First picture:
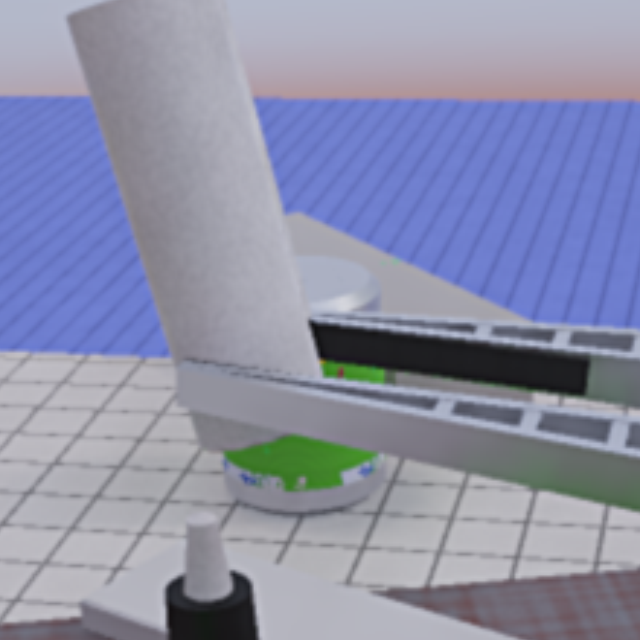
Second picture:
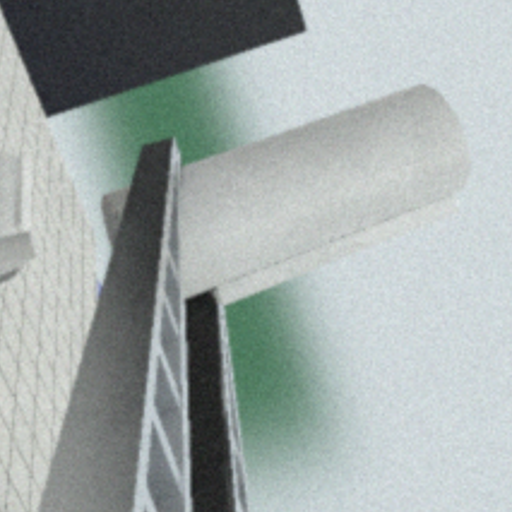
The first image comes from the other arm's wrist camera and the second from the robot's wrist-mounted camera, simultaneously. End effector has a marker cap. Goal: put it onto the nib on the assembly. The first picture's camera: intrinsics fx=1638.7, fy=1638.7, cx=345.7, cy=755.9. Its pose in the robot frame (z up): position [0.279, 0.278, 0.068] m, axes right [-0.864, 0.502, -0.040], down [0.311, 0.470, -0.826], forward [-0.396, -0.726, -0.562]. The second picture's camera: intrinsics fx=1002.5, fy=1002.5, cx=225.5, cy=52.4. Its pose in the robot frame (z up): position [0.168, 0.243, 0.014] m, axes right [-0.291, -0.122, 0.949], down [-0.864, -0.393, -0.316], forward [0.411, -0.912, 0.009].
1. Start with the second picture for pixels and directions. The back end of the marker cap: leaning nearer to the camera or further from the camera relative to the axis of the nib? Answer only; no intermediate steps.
Further

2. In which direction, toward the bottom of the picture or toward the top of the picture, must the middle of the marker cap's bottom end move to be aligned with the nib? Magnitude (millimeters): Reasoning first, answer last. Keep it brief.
Leading end at (121, 254), nib at (35, 244)
Gap along the axis ≈ 11.6 mm
Pushed straight on, it lands at (33, 284)
Its miss has a component of 37.6 px toward the bottom of the picture
Scale that way ≈ 7.82 px/mm
Offset = 37.6 / 7.82 = 4.8 mm
Final answer: 4.8 mm up

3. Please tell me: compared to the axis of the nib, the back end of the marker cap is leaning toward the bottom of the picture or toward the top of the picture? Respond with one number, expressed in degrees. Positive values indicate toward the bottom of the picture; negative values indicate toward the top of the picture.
-1

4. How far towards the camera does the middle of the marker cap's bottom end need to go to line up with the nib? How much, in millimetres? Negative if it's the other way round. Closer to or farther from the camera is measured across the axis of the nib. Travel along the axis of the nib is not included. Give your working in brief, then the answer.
The second picture: leading end at (121, 254), nib at (35, 244)
The first picture: leading end at (265, 429), nib at (201, 518)
Let g be the gap along the axis, d the offset away from the second picture's camera, and s the offset downward in the second picture
s ≈ 4.8 mm
In the second picture it looks 9.7 mm out along the axis: 0.97 g + 0.22 d = 9.7
In the first picture it looks 8.3 mm across the axis (right is positive): -0.64 d + 0.77 s = 8.3
Solving: g = 11.6 mm, d = -7.2 mm
Final answer: -7.2
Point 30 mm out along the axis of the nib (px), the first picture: (177, 268)
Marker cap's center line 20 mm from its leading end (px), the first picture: (214, 253)
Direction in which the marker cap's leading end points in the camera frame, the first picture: [0.26, 0.88, 0.38]
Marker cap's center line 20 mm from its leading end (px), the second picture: (265, 201)
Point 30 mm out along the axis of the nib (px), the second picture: (249, 172)
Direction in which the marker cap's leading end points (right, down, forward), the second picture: [-0.91, 0.29, -0.30]
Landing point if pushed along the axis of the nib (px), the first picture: (272, 521)

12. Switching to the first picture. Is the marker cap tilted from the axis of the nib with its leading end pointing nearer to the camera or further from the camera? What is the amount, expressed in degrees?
12° nearer
